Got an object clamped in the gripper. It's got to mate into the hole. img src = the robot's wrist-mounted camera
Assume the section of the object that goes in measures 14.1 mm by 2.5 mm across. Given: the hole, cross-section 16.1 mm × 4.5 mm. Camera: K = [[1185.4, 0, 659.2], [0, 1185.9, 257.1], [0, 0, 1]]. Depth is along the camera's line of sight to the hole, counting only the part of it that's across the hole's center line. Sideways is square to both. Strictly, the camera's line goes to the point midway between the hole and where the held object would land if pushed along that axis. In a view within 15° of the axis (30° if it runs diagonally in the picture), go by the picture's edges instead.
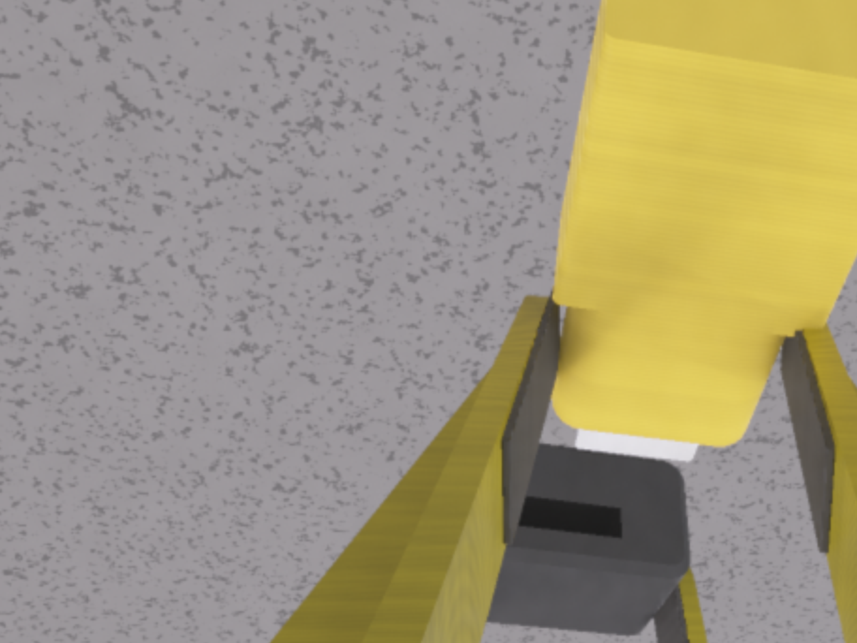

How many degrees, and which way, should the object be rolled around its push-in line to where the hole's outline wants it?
4.1° counterclockwise.

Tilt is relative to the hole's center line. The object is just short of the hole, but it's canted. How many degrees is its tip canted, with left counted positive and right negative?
-7.6°

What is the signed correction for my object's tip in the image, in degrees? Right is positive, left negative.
-7.6°

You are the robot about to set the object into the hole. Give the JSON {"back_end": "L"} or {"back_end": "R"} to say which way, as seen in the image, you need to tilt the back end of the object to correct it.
{"back_end": "R"}

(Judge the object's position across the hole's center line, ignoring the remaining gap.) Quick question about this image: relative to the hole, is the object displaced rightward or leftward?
It's displaced rightward.

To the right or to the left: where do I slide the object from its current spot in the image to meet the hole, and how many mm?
To the left, 3 mm

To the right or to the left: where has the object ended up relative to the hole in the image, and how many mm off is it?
To the right, 3 mm
